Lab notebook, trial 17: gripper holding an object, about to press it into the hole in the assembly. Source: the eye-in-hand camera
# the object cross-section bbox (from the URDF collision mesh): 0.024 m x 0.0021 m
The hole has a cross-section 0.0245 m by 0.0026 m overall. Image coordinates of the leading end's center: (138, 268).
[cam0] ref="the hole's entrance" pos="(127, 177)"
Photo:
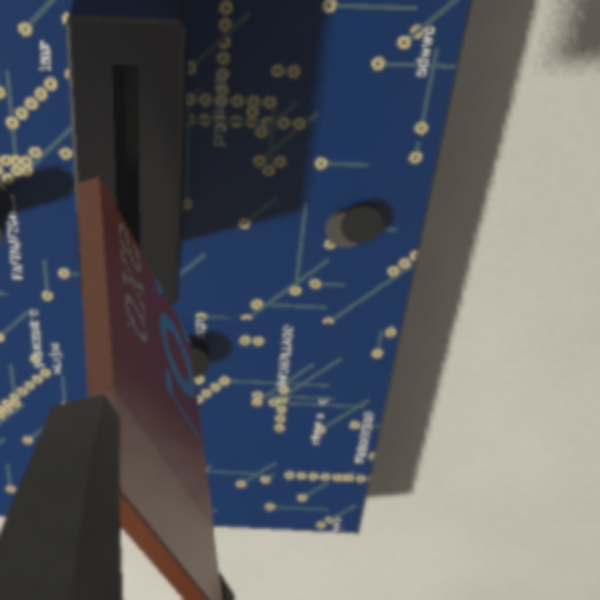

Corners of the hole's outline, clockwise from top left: (112, 64), (138, 65), (140, 273), (117, 272)
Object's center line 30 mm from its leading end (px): (164, 543)
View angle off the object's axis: 46 degrees
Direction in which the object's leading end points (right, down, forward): [-0.08, -0.84, 0.54]
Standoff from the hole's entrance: 18 mm
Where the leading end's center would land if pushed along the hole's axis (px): (151, 175)
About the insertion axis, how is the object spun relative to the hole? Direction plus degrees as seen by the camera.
CCW 21°
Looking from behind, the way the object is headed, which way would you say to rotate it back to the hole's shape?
Clockwise.
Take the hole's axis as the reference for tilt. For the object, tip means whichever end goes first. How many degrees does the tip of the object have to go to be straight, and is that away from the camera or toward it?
11°, away from the camera
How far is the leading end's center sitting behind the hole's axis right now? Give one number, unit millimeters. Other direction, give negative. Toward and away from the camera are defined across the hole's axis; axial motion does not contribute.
-1
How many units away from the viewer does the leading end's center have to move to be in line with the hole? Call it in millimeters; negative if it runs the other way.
1
